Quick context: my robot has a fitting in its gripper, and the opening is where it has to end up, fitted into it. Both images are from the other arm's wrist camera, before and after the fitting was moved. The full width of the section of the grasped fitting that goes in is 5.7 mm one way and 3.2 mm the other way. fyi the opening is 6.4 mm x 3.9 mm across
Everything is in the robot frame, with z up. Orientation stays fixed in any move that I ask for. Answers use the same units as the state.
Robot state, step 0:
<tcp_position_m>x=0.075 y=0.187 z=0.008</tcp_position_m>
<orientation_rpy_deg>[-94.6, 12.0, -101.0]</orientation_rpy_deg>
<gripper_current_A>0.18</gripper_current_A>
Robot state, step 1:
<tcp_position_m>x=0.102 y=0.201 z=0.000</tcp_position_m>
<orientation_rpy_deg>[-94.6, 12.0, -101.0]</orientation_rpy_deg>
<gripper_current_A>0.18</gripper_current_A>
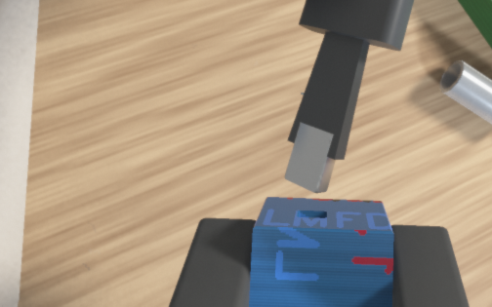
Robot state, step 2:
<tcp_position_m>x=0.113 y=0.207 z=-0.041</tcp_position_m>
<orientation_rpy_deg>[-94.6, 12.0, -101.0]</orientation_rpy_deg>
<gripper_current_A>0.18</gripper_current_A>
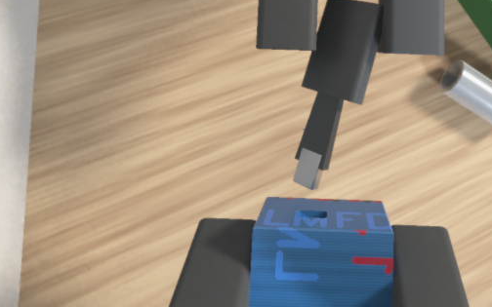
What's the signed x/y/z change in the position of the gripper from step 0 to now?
x=0.038 y=0.020 z=-0.049
